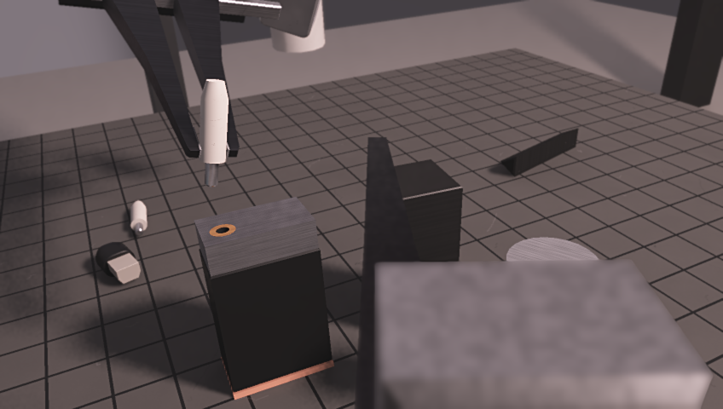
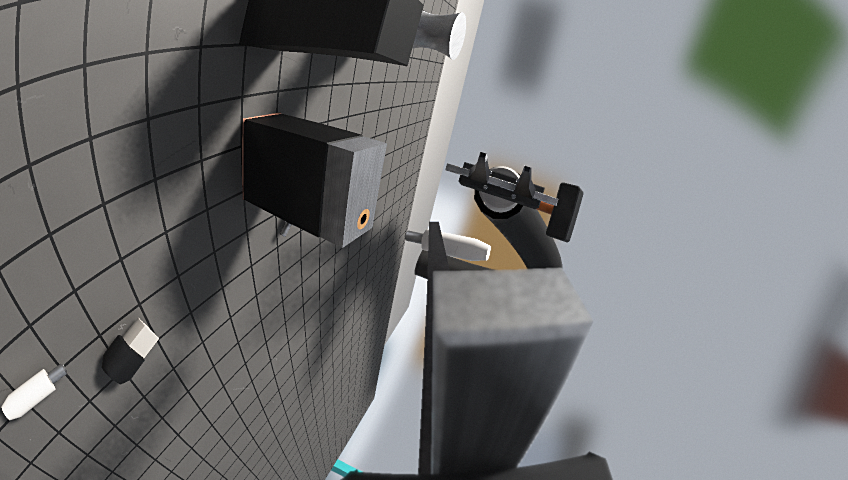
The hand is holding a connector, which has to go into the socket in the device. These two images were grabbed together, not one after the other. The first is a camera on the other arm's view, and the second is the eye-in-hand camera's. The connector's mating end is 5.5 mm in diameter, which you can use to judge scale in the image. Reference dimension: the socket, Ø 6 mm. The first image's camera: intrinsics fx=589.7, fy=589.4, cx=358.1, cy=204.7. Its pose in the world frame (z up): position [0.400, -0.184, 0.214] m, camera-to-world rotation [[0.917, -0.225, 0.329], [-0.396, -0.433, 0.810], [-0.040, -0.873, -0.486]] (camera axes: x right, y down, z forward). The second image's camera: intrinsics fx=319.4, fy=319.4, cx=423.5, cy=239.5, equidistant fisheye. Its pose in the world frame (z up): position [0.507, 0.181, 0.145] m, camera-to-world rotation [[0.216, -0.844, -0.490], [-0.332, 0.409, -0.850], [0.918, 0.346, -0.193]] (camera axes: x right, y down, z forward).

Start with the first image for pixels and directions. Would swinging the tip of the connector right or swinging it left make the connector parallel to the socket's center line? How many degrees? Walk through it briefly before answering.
Tip at (211, 185)
30 mm back along its center line: (214, 114)
If it were straight, that would be at (198, 115)
The difference has a component of 16.1 px right
At about 2.58 px/mm, that's 16.1 / 2.58 = 6.2 mm
Its back end leans asin(6.2 / 30) = 12° that way, so its tip points left
Answer: right, 12°
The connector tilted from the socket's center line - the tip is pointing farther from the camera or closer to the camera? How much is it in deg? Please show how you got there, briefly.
Tip at (211, 185)
30 mm back along its center line: (214, 114)
If it were straight, that would be at (198, 115)
The difference has a component of 1.1 px farther from the camera
At about 0.67 px/mm, that's 1.1 / 0.67 = 1.6 mm
Its back end leans asin(1.6 / 30) = 3° that way, so its tip points closer to the camera
Answer: closer, 3°
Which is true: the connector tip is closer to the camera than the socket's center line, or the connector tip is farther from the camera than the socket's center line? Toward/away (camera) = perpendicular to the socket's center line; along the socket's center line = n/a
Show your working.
The first image: tip at (211, 185), socket at (222, 230)
The second image: tip at (406, 235), socket at (363, 219)
Let g be the gap along the axis, d the offset away from the first image's camera, and s the offset to the right in the first image
s ≈ -1.2 mm
In the first image it looks 19.3 mm out along the axis: 0.9 g + 0.44 d = 19.3
In the second image it looks 23.5 mm out along the axis: 0.9 g - 0.4 d - 0.18 s = 23.5
Solving: g = 23.8 mm, d = -4.7 mm
Answer: closer
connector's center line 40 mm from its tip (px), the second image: (481, 251)
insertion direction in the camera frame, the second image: [-0.89, -0.37, 0.25]
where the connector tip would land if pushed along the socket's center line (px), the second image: (367, 219)
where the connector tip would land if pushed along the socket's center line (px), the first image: (220, 235)
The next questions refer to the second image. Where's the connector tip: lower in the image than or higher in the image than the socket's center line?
higher
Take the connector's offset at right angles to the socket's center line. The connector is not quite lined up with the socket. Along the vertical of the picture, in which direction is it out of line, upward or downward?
Upward
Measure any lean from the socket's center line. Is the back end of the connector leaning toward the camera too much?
Yes
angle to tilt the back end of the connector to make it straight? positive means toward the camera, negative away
-8°
